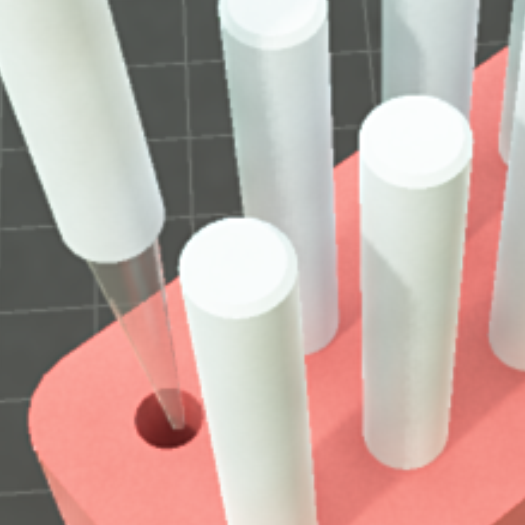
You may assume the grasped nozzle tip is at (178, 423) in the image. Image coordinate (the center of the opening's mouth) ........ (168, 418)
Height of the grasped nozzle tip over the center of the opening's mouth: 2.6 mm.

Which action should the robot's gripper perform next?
Swing the grasped nozzle's upper end 2 deg right, pivoting on its tip. Move the grasped nozzle 1 mm left and 2 mm away from the camera. Then push it straight in.
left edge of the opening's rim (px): (135, 426)
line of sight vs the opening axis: 28 deg
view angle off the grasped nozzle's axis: 28 deg
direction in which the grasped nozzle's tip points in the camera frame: [0.04, 0.46, 0.89]
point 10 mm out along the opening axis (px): (160, 384)
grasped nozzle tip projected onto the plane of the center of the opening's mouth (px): (180, 432)
